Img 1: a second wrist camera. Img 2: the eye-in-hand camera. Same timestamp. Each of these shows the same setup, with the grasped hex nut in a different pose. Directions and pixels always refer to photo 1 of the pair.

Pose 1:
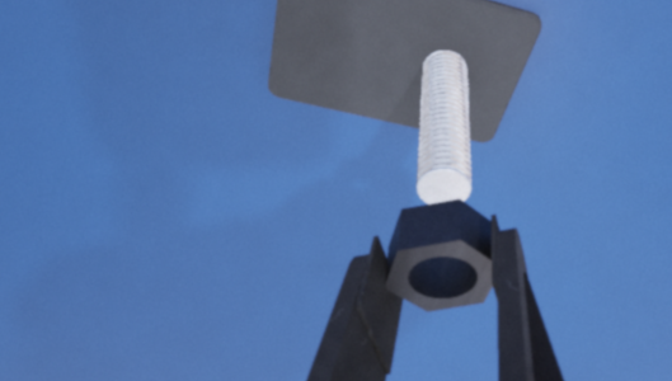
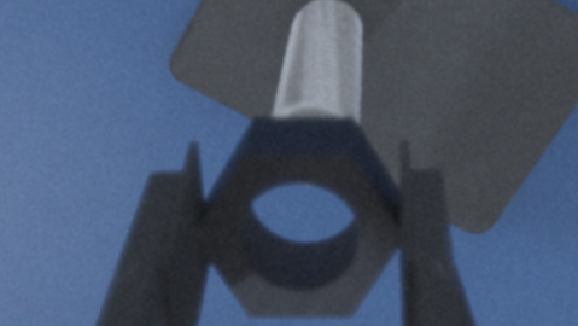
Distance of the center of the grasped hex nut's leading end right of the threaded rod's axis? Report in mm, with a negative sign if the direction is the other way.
0.0
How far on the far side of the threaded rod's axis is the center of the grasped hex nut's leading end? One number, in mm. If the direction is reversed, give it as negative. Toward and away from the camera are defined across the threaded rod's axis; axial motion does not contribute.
0.0
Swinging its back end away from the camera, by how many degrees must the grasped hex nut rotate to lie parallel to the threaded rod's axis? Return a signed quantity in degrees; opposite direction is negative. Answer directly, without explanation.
0
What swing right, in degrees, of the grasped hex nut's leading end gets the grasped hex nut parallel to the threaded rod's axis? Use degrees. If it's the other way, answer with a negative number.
0
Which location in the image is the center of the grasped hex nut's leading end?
x=443, y=235
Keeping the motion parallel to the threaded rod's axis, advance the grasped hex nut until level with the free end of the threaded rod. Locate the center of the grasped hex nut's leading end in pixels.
x=444, y=189

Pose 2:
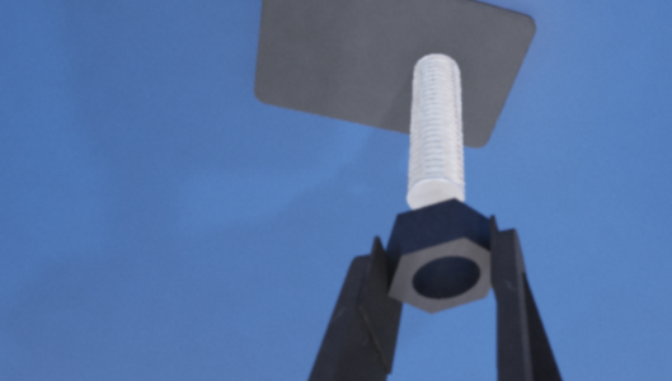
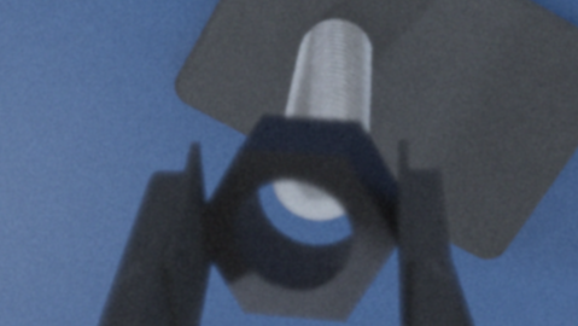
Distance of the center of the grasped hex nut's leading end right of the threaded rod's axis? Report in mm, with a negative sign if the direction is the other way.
0.5
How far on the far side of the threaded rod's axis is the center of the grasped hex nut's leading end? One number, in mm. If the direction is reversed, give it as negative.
1.7
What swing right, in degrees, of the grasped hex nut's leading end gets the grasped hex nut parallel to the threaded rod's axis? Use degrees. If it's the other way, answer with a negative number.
8
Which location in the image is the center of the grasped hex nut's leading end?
x=438, y=236
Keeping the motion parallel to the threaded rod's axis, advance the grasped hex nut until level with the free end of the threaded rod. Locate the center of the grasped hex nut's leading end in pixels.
x=439, y=206

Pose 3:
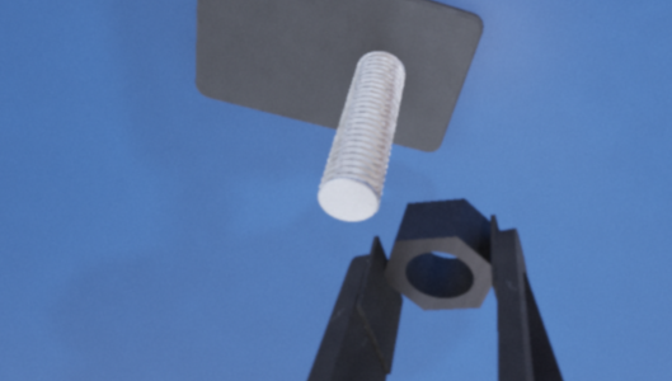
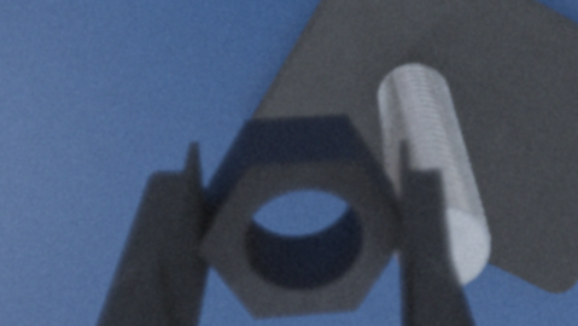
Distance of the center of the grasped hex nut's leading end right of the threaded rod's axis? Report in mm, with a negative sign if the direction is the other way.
16.6
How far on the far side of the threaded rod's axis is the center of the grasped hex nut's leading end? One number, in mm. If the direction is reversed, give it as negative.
2.3
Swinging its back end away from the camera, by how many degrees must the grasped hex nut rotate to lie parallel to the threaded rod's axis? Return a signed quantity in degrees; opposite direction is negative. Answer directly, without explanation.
1
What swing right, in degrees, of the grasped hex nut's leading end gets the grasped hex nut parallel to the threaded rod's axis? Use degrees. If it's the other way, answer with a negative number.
-6
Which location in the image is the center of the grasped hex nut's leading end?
x=448, y=235
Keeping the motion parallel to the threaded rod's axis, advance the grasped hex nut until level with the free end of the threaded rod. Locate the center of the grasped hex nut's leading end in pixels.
x=448, y=225

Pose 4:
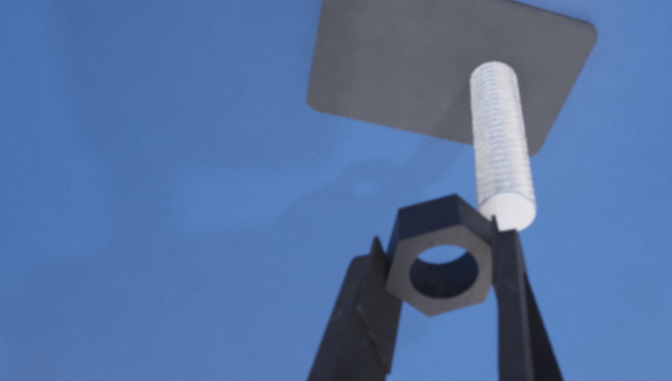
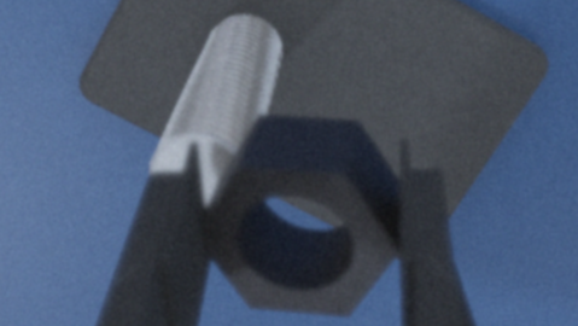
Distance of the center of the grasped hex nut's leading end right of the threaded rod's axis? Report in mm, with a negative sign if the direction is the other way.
-11.0
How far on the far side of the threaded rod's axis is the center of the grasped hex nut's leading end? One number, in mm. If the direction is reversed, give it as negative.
2.6
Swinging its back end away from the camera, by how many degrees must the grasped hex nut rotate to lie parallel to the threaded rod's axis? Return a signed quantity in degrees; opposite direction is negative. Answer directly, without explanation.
12
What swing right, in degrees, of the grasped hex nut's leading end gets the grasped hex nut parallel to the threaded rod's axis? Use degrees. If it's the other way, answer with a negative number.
6
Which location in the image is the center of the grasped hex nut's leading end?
x=440, y=238
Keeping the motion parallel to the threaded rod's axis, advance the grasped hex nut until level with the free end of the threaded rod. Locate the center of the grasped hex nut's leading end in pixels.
x=440, y=228

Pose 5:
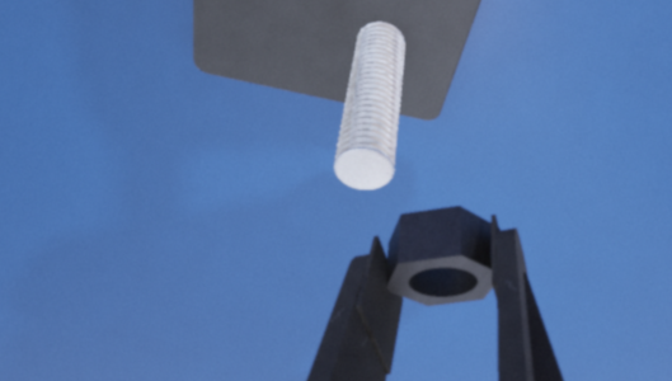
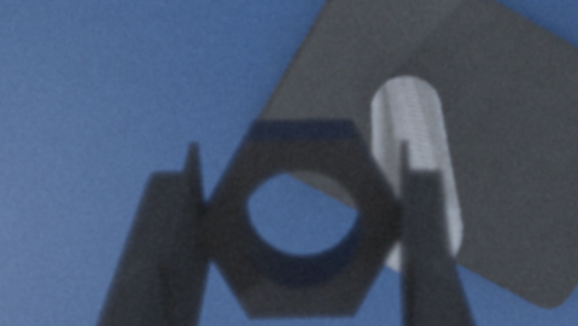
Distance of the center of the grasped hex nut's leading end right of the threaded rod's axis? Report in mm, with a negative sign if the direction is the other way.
13.4
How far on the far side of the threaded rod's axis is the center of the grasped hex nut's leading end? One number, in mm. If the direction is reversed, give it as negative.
4.2
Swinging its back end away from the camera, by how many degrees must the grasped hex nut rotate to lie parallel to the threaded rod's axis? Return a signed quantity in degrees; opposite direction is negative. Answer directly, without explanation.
-9
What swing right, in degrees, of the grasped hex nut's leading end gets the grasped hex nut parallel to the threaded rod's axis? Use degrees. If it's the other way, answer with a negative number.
1
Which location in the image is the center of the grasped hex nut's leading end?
x=443, y=233
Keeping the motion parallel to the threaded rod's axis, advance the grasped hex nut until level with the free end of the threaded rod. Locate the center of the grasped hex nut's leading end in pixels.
x=443, y=192

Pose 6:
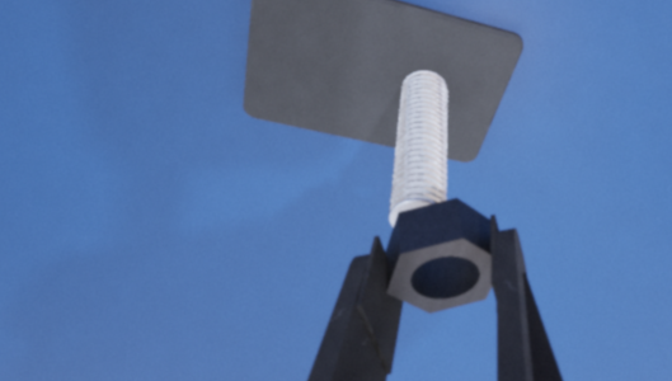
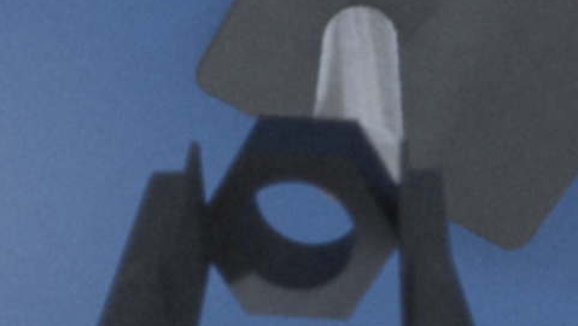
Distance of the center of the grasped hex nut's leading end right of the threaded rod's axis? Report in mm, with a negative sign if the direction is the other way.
3.9
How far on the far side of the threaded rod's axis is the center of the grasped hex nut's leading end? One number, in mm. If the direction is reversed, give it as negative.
-1.8
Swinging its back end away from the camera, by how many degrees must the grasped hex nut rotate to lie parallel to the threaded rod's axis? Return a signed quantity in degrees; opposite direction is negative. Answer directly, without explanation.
1
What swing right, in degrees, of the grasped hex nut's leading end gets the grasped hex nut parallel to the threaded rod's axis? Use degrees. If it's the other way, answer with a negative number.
6
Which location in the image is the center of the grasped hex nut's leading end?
x=440, y=235
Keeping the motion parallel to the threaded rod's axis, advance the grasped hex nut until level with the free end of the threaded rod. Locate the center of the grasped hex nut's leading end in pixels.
x=440, y=213
